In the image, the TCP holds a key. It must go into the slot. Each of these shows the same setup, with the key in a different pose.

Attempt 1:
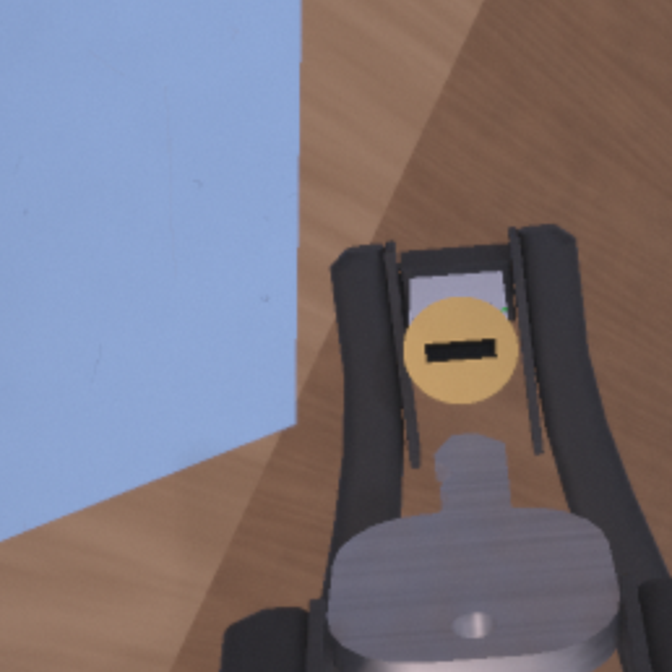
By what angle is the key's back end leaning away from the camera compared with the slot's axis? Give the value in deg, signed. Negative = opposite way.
0.0
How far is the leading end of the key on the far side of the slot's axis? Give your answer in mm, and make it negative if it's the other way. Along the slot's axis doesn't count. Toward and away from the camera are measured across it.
0.0
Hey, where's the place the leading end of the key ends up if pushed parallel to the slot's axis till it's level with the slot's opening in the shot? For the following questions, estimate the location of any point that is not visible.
[460, 350]

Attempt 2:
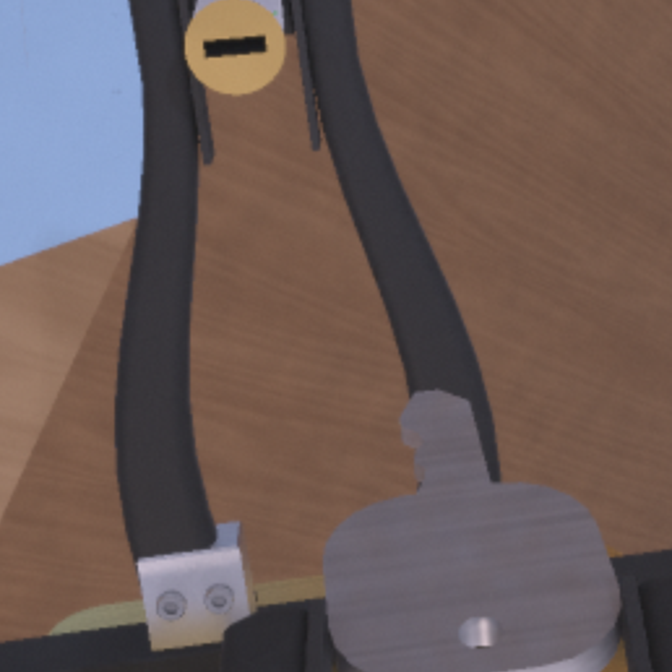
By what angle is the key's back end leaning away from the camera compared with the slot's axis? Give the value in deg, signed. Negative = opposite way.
4.4
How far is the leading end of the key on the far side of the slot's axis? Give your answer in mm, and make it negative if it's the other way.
20.4
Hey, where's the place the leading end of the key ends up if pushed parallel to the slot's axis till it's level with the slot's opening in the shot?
[400, 179]

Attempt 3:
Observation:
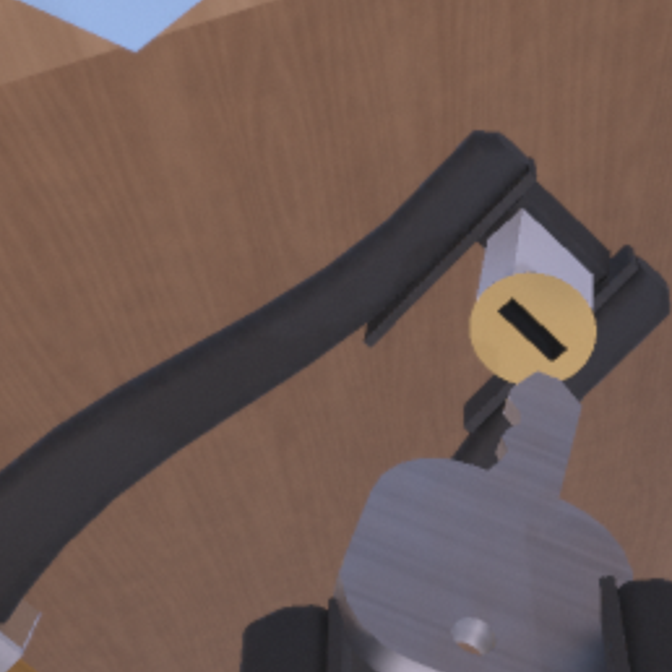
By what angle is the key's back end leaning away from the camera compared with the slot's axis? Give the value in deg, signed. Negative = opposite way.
7.3
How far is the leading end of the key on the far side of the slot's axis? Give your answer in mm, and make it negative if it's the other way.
0.4
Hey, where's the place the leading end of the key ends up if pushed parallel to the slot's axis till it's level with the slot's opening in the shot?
[549, 335]

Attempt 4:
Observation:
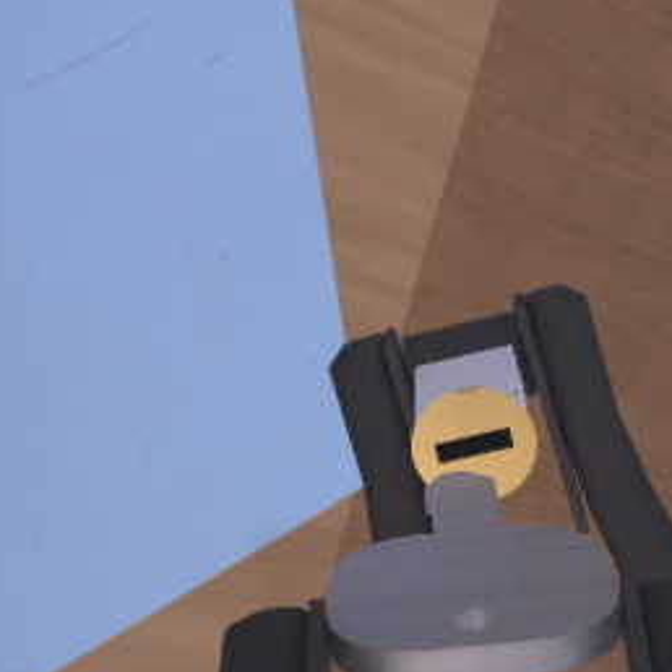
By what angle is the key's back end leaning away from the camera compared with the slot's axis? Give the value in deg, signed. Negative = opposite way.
-7.0
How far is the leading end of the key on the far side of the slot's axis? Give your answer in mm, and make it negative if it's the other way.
0.2
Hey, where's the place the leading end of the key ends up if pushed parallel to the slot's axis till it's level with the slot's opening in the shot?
[453, 447]

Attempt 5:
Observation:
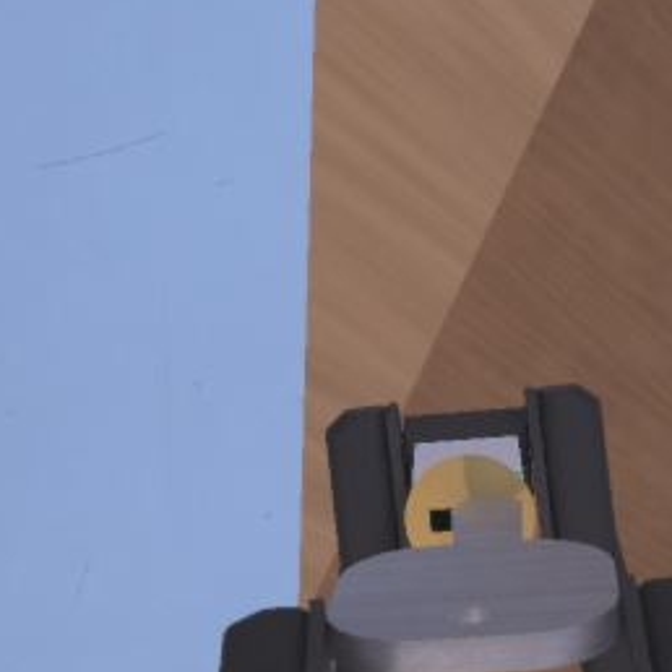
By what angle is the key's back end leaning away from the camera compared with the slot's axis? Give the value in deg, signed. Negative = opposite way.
-2.8
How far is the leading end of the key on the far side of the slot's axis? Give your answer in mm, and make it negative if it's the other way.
-1.5
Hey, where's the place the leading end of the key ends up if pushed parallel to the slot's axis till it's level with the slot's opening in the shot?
[484, 504]

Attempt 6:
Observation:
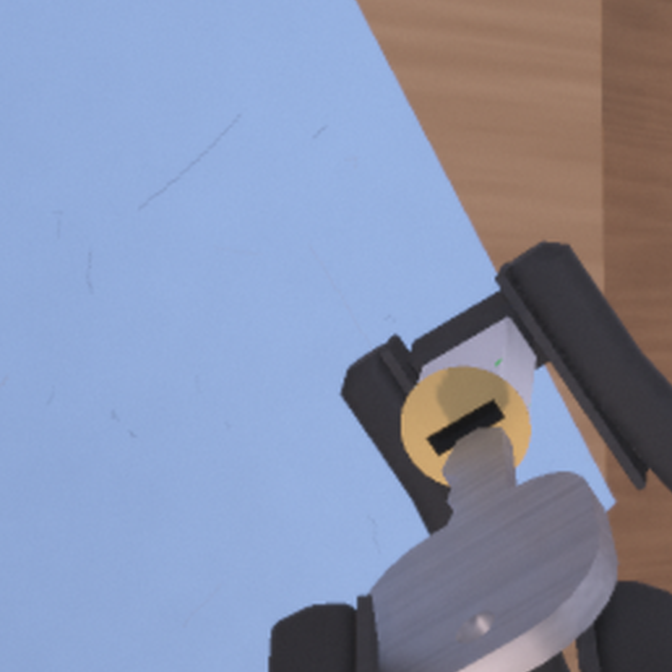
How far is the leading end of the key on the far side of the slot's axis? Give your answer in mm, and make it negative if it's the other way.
1.1
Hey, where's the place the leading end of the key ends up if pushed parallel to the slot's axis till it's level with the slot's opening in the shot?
[473, 439]

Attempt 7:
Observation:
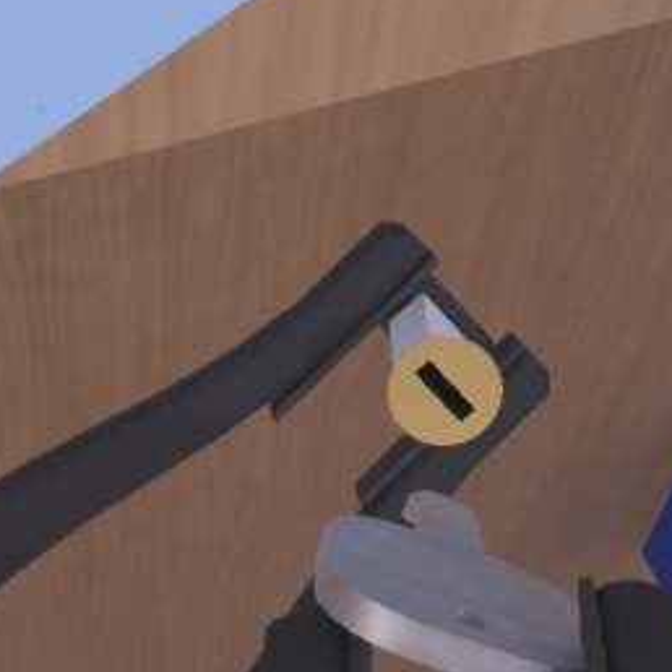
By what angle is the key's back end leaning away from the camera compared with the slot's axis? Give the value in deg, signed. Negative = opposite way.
-7.9
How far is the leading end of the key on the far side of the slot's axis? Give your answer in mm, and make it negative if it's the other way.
2.4
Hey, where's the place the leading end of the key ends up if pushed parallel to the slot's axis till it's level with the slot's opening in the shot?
[421, 412]

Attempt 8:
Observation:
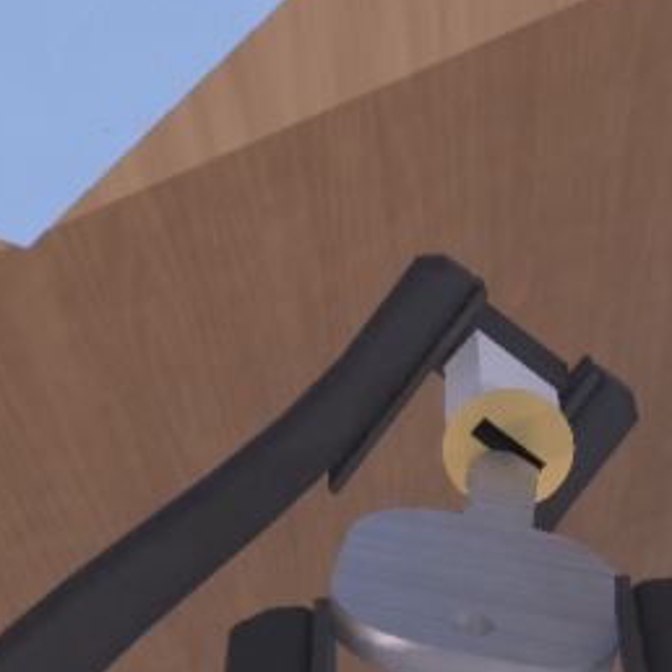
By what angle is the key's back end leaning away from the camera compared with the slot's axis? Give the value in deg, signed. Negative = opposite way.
-3.7
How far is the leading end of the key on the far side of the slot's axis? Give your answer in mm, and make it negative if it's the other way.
1.1
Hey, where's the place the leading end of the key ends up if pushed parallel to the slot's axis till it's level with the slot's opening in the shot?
[500, 459]
